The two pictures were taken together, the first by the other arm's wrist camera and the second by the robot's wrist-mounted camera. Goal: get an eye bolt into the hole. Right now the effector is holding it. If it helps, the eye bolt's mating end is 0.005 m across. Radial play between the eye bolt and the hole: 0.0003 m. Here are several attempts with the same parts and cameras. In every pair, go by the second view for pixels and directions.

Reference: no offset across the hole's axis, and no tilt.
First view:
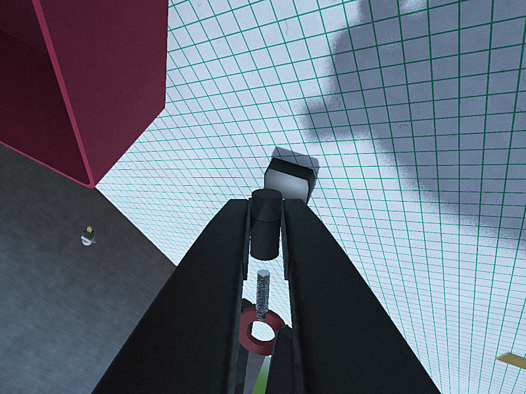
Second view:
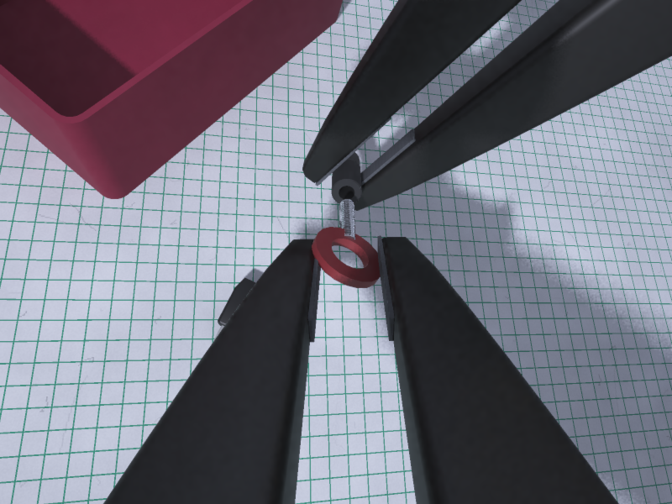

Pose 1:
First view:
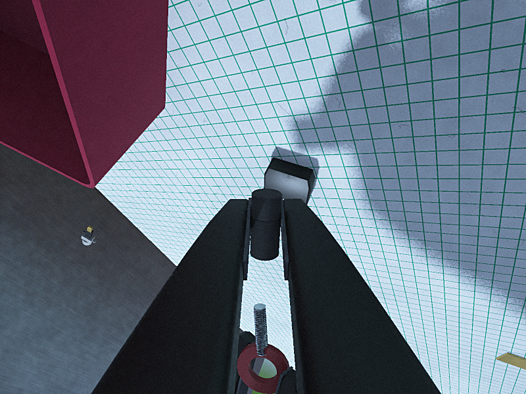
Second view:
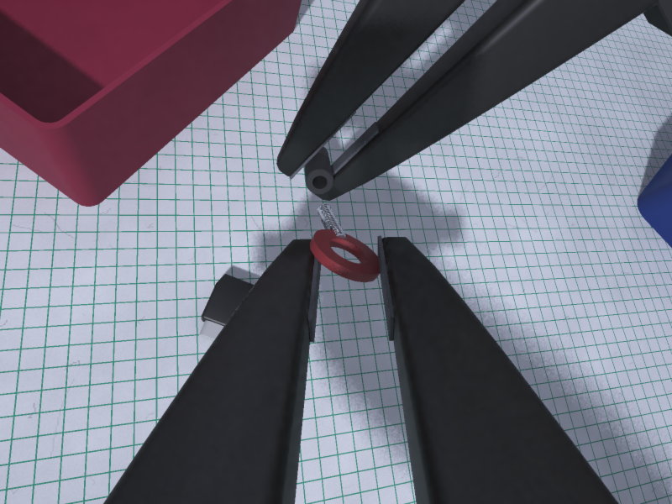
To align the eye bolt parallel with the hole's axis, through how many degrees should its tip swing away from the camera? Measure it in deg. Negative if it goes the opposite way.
-1
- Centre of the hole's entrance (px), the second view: x=319, y=182
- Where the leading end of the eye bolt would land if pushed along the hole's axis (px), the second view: x=319, y=178
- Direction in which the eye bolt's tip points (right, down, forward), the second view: [-0.25, -0.55, 0.80]
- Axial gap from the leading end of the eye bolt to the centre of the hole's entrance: 22.4 mm
